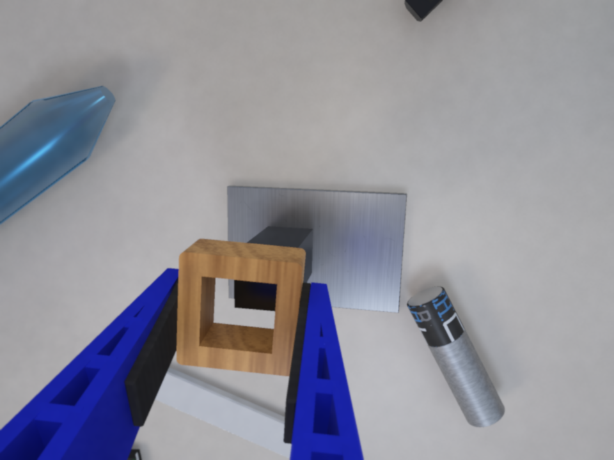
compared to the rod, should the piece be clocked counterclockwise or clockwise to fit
counterclockwise
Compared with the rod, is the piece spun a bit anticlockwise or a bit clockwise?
clockwise
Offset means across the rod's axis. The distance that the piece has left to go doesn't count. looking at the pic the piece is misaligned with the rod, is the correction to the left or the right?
to the right
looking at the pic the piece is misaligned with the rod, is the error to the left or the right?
to the left
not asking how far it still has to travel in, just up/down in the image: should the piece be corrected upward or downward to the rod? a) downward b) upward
b
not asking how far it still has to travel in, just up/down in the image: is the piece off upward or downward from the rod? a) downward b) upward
a
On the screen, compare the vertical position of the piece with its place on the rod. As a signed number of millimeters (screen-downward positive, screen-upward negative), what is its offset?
+2.4 mm
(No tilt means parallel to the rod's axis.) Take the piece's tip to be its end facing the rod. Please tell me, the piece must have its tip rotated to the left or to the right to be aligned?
To the right.
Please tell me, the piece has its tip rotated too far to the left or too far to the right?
Too far to the left.
